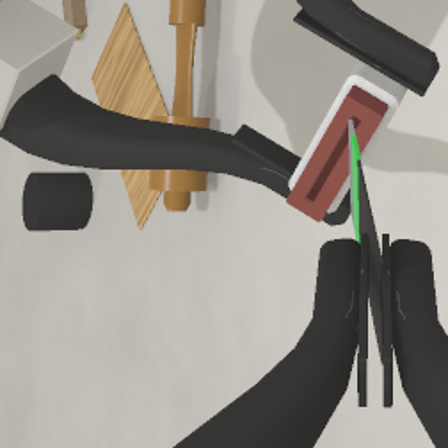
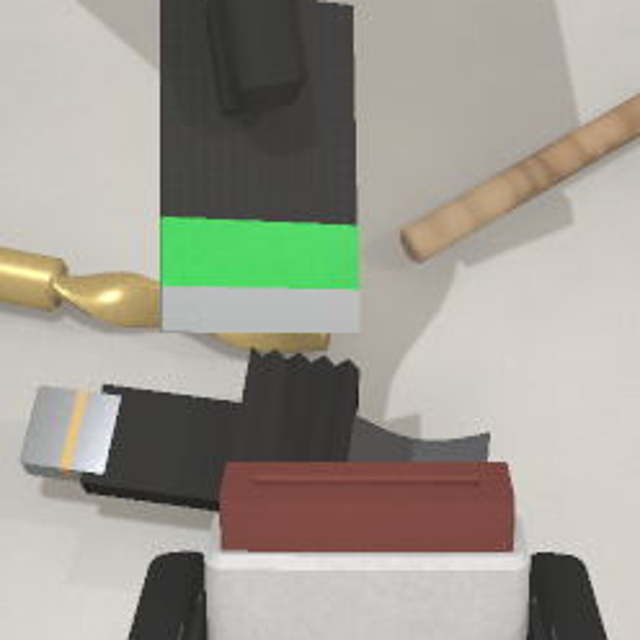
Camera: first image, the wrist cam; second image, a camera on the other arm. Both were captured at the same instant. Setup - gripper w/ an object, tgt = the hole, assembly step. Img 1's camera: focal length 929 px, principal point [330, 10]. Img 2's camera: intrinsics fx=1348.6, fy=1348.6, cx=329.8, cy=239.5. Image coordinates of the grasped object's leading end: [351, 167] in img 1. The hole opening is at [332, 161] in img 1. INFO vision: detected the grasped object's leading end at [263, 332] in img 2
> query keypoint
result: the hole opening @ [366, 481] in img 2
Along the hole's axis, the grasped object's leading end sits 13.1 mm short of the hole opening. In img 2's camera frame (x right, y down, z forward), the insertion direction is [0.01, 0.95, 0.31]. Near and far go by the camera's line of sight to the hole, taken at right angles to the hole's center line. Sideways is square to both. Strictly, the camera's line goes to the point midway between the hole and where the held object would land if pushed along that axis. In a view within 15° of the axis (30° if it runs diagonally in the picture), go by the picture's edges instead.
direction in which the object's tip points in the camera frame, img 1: [-0.11, -0.49, 0.87]
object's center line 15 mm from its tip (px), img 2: [261, 167]
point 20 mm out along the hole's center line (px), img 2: [366, 271]
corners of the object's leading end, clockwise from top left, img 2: [161, 332], [164, 332], [358, 333], [355, 333]
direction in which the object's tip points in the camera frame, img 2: [0.02, 0.99, -0.12]
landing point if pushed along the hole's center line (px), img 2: [267, 464]
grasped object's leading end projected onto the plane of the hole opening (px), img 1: [370, 132]
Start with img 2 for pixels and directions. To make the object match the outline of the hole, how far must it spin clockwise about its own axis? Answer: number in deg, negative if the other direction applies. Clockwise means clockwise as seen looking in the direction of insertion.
28
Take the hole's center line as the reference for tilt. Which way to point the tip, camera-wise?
Away from the camera.
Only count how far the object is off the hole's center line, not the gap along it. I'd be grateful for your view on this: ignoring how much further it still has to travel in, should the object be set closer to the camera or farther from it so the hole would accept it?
closer
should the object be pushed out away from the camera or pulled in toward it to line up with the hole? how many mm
pulled in toward the camera, 3.5 mm
